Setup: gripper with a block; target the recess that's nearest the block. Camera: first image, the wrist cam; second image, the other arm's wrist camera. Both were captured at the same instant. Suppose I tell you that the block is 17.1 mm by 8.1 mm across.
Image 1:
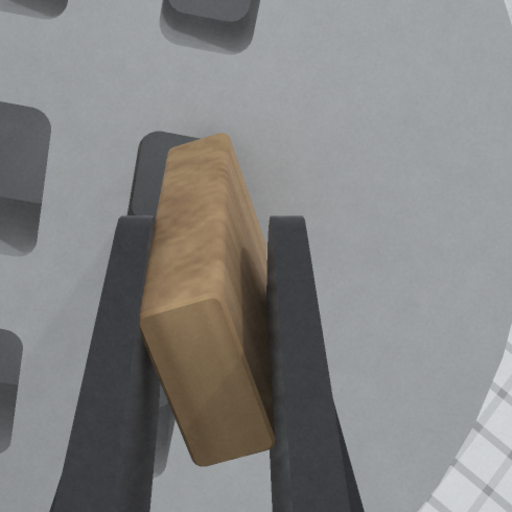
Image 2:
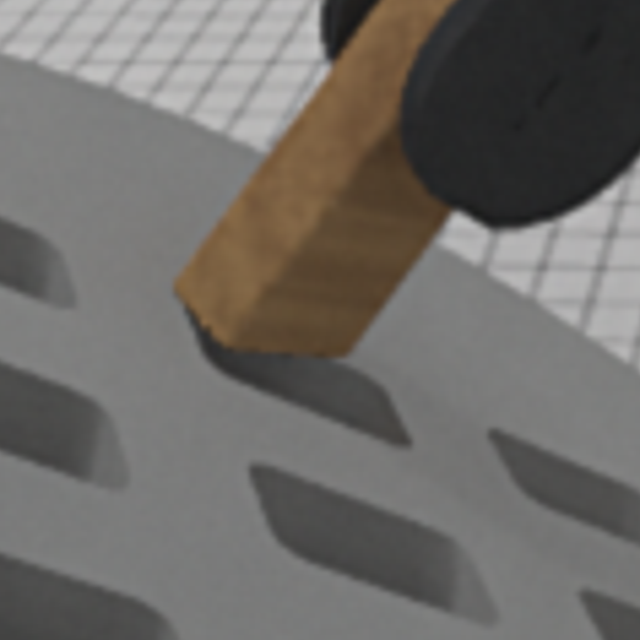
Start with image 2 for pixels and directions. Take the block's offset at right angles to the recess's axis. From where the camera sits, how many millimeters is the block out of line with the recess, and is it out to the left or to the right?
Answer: 5 mm, to the left
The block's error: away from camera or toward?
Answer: Away from the camera.
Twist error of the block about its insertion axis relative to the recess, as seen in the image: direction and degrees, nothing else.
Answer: counterclockwise 29°
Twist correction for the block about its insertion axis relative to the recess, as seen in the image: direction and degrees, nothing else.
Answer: clockwise 29°
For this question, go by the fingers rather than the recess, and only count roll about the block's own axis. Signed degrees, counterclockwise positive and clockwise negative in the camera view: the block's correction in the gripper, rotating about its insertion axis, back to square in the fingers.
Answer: -18°
